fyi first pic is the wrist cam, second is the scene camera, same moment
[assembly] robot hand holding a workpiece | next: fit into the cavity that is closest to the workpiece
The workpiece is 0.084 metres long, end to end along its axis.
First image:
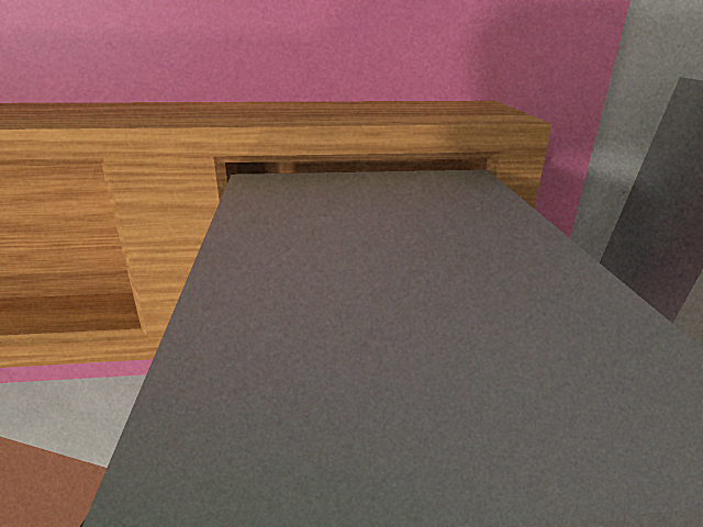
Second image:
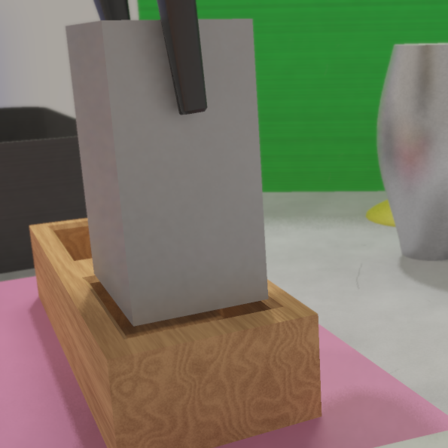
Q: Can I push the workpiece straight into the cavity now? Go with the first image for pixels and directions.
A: Yes. It's lined up and straight, so guide it straight in.
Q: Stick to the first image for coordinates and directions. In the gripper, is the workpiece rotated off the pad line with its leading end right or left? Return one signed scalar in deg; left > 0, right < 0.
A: 5
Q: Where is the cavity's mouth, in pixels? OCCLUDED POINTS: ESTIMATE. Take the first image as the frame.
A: (359, 249)
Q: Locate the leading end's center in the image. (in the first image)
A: (360, 252)
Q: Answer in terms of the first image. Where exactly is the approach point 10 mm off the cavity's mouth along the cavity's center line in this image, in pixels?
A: (363, 268)
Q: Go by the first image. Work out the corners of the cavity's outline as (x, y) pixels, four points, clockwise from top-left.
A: (223, 165), (490, 160), (466, 316), (243, 327)
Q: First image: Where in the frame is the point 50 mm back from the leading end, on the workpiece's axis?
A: (397, 398)
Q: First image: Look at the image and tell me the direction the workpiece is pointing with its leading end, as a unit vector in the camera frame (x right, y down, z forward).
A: [-0.10, -0.47, 0.88]
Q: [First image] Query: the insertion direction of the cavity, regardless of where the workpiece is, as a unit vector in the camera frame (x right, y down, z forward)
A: [-0.10, -0.47, 0.88]
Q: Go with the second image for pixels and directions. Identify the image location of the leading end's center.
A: (175, 285)
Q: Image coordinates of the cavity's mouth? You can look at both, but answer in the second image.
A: (176, 291)
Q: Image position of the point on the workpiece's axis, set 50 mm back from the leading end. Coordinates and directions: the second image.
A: (162, 133)
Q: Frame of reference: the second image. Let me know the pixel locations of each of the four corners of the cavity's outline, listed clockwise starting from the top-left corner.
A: (88, 277), (210, 257), (275, 305), (129, 335)
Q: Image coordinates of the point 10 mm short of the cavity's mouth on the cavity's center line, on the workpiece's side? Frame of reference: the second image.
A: (173, 262)
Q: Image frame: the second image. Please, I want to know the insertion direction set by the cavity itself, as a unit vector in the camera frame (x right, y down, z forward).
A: [0.02, 0.97, 0.25]
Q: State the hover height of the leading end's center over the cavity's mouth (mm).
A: 2.0 mm
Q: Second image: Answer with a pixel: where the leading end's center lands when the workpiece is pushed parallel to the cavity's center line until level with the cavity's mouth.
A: (176, 291)
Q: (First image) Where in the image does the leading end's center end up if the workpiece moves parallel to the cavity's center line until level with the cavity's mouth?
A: (359, 249)
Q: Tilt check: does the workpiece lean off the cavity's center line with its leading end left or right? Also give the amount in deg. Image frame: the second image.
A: 0°
